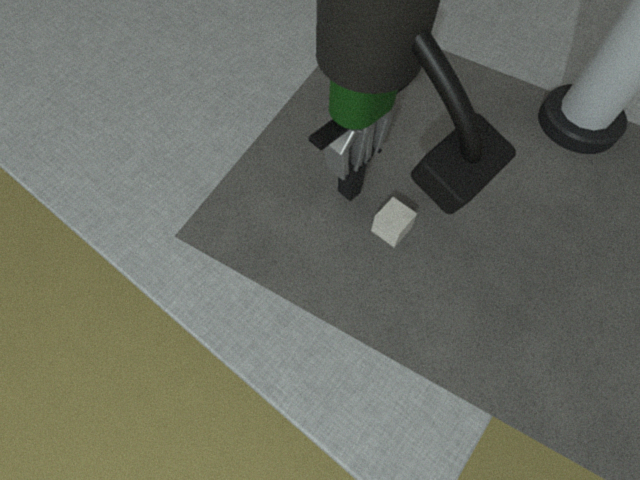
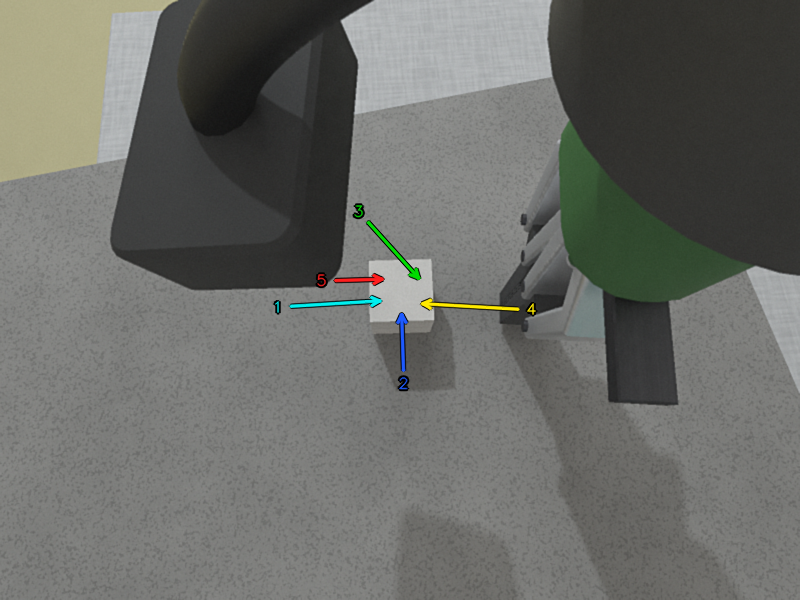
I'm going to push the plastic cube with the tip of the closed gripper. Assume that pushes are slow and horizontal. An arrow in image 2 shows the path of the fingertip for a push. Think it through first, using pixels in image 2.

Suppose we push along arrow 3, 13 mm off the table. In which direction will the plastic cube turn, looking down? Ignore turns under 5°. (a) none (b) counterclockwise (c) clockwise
Center of mass: (400, 298)
Path: (368, 222) to (418, 277)
Looking along the push, its line passes 13 mm left of the center of mass.
Pushing on the left turns it clockwise.
Answer: c
